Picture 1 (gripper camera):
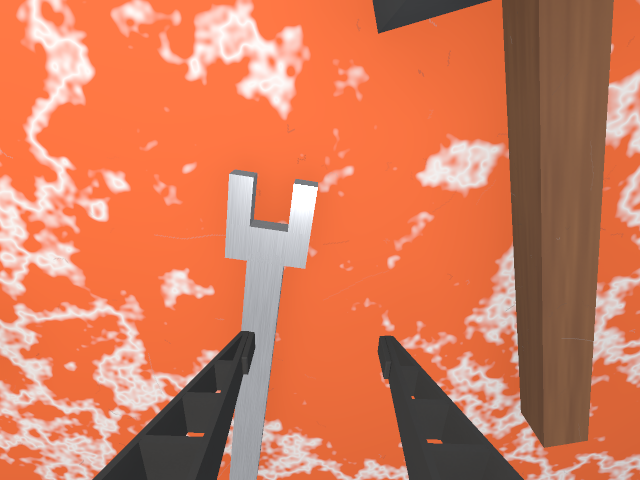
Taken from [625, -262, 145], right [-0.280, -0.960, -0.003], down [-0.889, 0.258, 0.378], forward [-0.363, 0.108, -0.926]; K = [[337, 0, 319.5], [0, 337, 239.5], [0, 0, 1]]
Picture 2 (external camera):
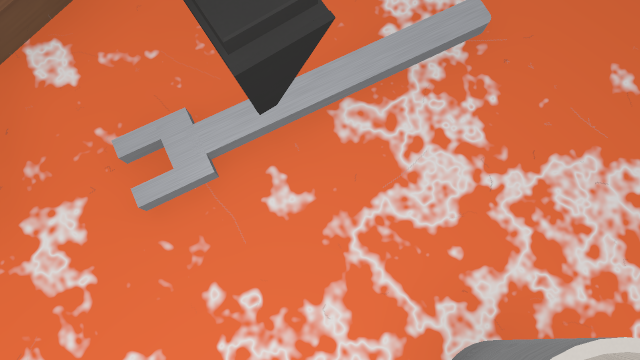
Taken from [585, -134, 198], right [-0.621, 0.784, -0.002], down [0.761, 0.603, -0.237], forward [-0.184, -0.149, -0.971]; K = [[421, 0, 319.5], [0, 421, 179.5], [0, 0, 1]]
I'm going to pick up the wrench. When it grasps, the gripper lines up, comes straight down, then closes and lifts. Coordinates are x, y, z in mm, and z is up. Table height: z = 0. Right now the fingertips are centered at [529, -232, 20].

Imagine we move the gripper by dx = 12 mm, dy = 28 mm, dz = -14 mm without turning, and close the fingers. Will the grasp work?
Yes

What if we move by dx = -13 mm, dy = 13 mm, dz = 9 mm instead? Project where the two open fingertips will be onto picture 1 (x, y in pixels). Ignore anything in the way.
[234, 382] and [359, 386]
